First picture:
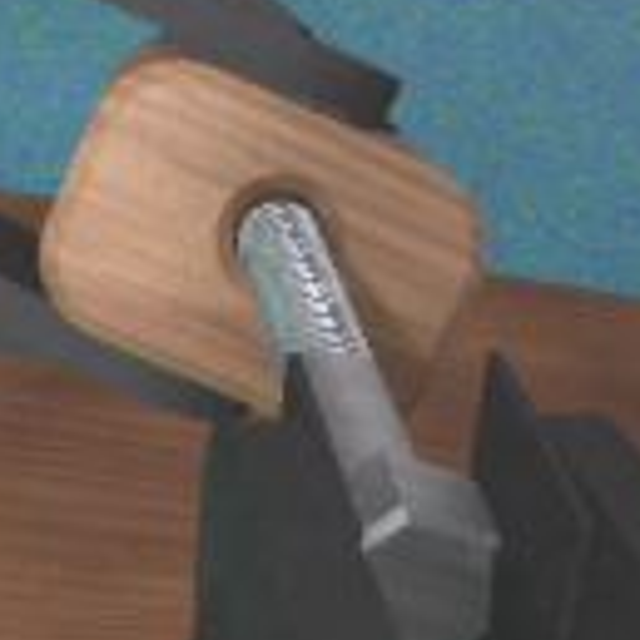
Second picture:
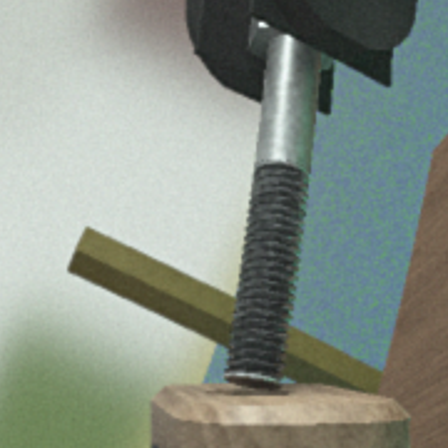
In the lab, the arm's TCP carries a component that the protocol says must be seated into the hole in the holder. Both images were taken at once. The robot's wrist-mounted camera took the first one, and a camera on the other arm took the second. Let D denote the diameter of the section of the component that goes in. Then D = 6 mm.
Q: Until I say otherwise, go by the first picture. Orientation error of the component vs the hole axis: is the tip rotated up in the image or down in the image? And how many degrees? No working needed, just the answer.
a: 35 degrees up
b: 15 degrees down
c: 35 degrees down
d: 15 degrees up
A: d
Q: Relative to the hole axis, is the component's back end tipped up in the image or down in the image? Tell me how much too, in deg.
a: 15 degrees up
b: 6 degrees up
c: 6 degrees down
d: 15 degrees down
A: d
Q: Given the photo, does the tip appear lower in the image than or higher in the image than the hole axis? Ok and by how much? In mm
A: higher, 0.2 mm
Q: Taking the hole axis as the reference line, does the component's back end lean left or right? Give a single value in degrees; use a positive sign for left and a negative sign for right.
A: -6
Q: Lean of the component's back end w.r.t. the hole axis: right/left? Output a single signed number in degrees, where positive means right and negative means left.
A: +6
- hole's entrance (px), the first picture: [280, 239]
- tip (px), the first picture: [278, 239]
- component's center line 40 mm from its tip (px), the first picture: [398, 578]
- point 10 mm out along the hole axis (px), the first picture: [290, 266]
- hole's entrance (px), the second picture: [252, 392]
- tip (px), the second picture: [252, 383]
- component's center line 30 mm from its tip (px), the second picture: [289, 101]
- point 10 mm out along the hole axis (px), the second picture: [253, 286]
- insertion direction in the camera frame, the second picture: [0.00, 1.00, 0.02]
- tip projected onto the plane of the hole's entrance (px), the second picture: [252, 392]
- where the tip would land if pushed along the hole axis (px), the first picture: [277, 237]
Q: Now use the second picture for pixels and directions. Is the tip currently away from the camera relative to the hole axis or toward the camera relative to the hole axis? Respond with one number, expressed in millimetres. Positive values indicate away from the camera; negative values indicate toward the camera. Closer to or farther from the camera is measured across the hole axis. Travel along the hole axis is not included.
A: -0.2
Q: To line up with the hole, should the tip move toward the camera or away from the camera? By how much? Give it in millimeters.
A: away, 0.2 mm
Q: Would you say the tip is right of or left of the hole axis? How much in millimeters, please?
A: 0.0 mm
